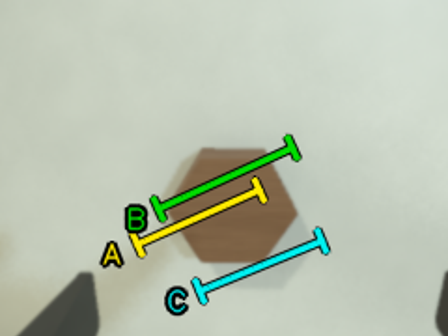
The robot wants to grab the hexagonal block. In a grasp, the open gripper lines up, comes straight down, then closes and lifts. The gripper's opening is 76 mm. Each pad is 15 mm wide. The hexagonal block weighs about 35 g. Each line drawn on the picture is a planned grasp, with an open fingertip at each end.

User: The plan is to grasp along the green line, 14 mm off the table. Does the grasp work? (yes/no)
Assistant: yes
